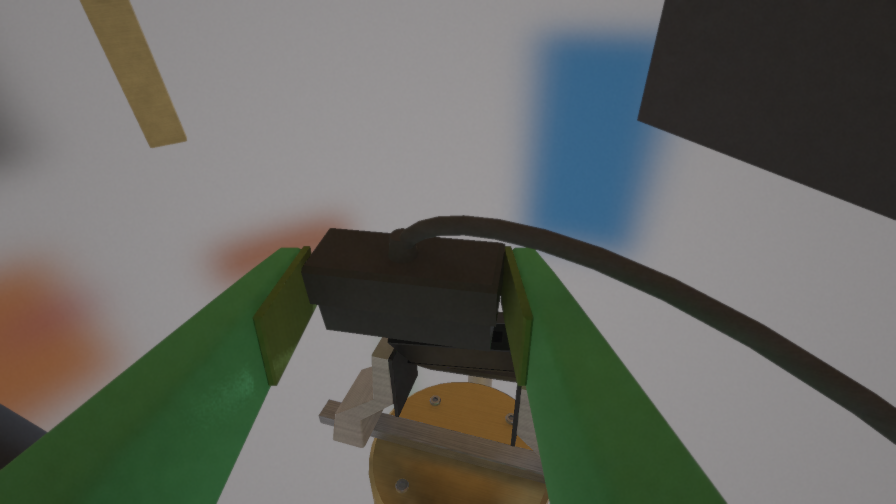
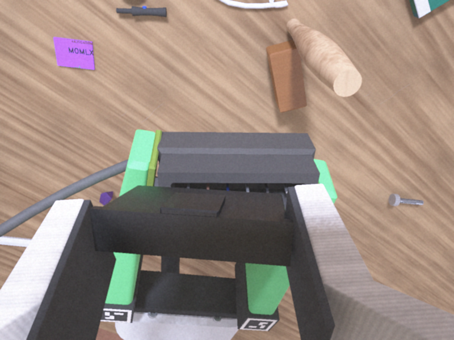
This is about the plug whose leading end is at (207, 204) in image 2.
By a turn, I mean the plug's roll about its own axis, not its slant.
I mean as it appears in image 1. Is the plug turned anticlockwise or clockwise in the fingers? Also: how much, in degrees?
6 degrees anticlockwise
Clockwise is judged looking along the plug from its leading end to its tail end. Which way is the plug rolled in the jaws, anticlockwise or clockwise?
anticlockwise
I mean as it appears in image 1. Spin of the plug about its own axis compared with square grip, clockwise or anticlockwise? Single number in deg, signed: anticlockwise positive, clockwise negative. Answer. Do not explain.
6
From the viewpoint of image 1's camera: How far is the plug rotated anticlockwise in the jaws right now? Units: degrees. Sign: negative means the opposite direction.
6
